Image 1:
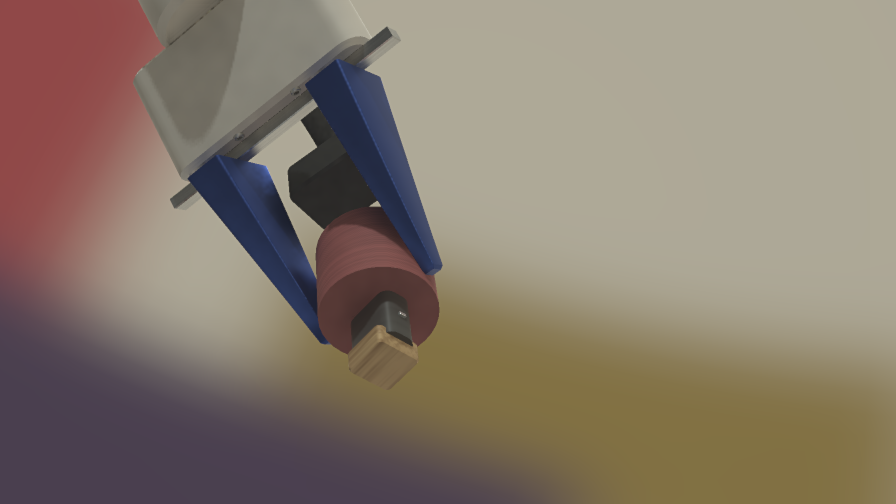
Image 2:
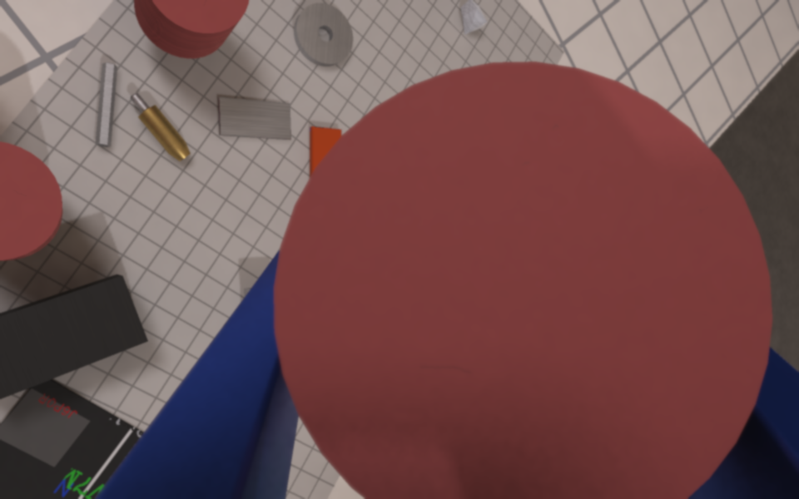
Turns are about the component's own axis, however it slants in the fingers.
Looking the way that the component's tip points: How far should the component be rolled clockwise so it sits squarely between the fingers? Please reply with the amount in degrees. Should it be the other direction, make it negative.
-11

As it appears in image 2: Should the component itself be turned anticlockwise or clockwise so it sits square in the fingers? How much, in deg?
anticlockwise, 11°

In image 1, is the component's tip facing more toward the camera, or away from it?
toward

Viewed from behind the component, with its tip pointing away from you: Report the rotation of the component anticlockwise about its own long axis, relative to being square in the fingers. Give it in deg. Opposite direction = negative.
-11
